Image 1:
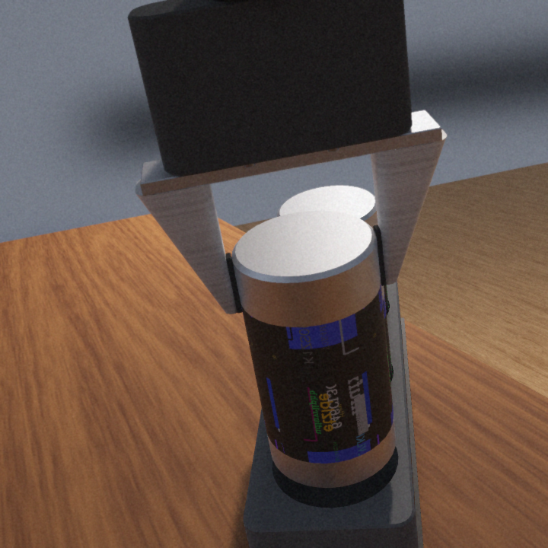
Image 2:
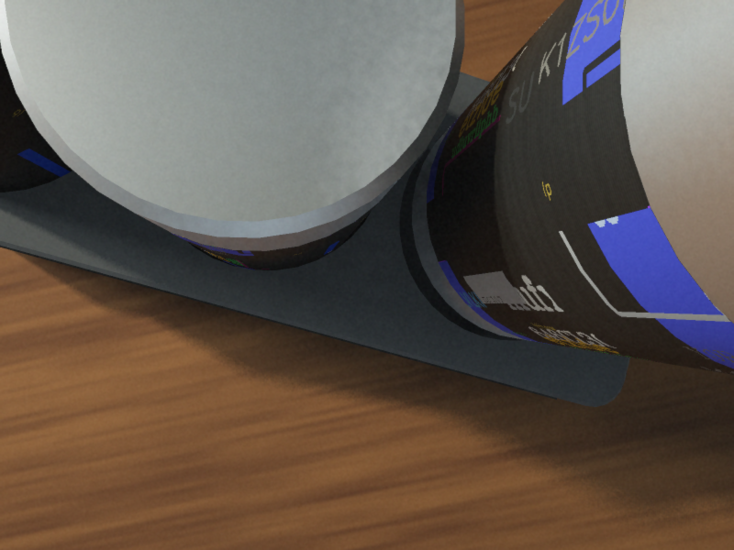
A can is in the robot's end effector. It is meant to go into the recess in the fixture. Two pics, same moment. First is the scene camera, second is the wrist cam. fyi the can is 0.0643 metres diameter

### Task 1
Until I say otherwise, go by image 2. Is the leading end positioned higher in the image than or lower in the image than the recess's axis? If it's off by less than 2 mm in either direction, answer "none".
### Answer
none

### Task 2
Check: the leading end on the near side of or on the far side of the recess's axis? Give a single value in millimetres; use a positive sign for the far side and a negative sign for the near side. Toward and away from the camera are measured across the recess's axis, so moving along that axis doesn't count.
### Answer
+0.2

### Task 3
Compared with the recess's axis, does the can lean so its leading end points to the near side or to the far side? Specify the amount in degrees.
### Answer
0°
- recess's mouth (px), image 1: [334, 459]
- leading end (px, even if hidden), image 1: [333, 444]
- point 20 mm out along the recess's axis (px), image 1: [329, 430]
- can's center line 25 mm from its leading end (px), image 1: [327, 406]
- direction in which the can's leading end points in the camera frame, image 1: [0.15, 0.86, 0.49]
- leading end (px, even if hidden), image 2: [527, 219]
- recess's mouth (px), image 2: [511, 225]
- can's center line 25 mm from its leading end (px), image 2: [573, 203]
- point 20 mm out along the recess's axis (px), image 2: [542, 215]
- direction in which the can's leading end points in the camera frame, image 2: [-0.13, 0.05, 0.99]
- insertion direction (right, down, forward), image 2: [-0.13, 0.04, 0.99]
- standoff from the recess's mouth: 10.5 mm
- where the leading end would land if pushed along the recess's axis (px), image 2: [512, 224]
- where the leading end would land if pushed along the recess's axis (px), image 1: [335, 459]

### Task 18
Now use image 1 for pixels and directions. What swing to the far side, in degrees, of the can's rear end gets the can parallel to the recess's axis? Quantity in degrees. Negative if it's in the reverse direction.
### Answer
0

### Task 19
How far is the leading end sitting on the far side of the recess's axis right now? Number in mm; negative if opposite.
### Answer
0.0
